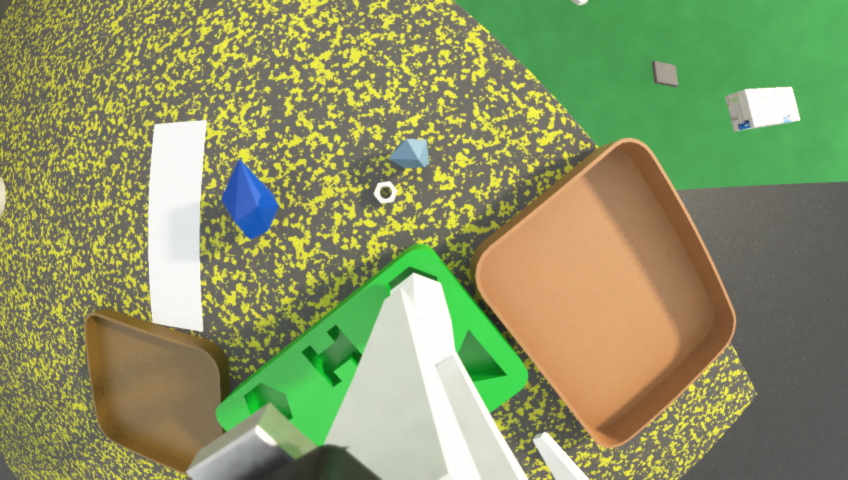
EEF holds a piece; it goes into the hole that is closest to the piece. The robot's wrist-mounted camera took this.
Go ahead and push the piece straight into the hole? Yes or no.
No. Swing the piece's rear end 7 degrees toward the top of the picture, pivoting on its tip. Move the piece 2.1 mm to the left. Then slide it straight in.
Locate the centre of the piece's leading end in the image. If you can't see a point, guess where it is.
(417, 299)
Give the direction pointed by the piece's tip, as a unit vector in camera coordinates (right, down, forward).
[-0.04, -0.19, 0.98]
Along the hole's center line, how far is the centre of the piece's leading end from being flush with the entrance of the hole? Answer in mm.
Can't tell exactly when looking along the axis: about 0 to 15 mm. A side view would help.
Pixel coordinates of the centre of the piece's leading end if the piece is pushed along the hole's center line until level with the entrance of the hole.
(417, 296)
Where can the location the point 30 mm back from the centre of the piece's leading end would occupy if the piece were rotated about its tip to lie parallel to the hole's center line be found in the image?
(417, 313)
